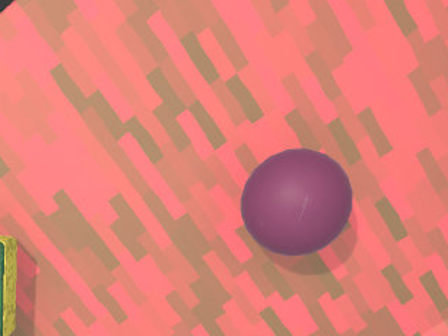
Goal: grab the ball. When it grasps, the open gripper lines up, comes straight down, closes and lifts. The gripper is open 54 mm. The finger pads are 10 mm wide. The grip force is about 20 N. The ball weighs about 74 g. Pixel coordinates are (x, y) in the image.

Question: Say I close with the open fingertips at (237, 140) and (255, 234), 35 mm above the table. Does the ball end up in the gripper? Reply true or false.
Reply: false
